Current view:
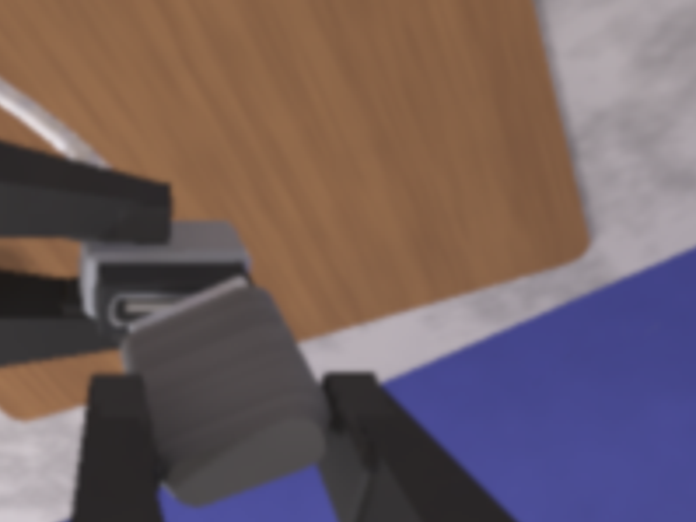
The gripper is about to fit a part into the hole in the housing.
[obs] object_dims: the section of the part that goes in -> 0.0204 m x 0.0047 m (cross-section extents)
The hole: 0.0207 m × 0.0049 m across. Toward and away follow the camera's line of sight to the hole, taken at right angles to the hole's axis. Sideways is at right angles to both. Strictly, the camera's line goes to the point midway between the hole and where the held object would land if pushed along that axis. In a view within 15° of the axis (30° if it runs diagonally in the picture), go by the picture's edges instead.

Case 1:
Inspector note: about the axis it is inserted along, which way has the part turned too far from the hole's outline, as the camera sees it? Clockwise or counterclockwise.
counterclockwise
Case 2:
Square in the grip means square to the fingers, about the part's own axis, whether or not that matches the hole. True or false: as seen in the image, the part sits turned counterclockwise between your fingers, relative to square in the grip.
True
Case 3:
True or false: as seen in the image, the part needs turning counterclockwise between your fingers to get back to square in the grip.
False
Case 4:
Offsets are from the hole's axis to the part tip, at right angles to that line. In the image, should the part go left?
Yes
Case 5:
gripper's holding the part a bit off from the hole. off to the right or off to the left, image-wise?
to the right
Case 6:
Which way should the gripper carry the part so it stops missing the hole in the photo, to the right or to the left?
It should carry it to the left.
